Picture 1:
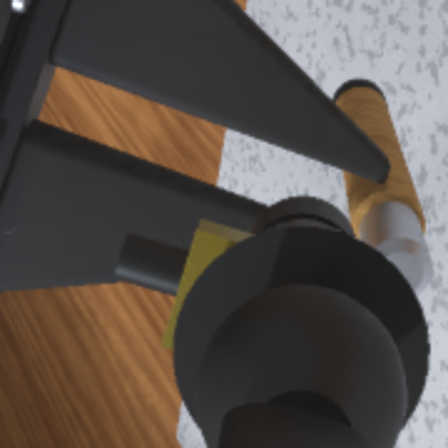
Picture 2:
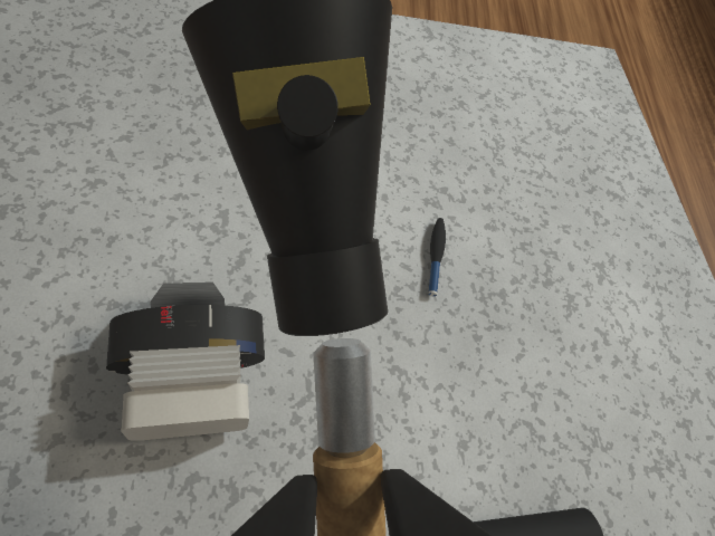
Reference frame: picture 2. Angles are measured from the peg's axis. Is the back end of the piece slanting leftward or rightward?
It slants leftward.

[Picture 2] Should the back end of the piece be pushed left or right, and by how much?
Right, 5°

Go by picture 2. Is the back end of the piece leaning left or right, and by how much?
Left, 5°

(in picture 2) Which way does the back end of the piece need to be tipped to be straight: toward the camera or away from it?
The back end needs to be tipped away from the camera.

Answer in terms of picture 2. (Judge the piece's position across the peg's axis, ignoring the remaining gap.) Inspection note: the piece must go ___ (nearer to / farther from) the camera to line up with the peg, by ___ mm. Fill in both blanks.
Farther from, 16.0 mm

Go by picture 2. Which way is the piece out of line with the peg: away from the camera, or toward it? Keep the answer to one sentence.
It is out of line toward the camera.

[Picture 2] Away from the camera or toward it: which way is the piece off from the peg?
toward

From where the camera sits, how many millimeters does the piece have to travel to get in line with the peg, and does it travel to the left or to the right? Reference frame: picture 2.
1.0 mm, to the right

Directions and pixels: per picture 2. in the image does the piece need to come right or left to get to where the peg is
right
